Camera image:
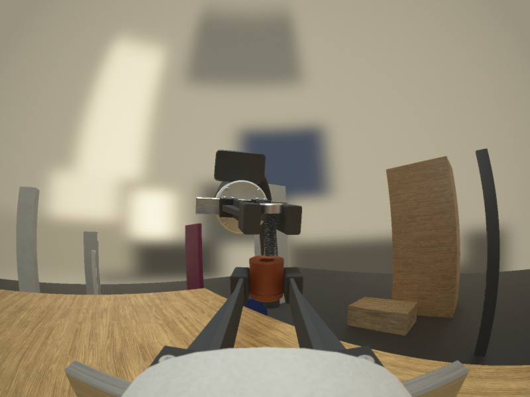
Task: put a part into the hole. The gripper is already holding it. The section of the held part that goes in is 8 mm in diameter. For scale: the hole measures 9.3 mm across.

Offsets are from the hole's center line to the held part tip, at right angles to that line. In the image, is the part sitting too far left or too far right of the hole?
Right
